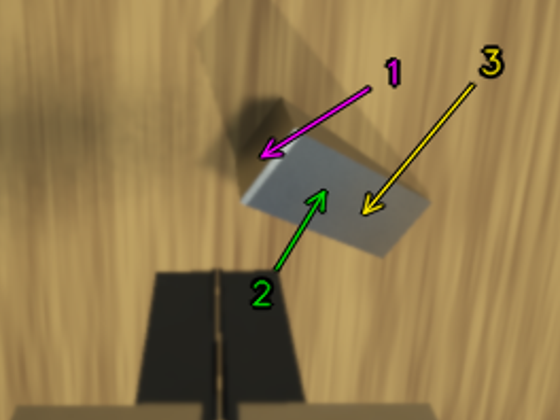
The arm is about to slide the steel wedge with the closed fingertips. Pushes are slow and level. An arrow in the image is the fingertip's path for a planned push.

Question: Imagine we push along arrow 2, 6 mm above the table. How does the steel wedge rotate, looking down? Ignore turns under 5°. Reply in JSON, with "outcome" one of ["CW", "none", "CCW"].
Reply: {"outcome": "CCW"}
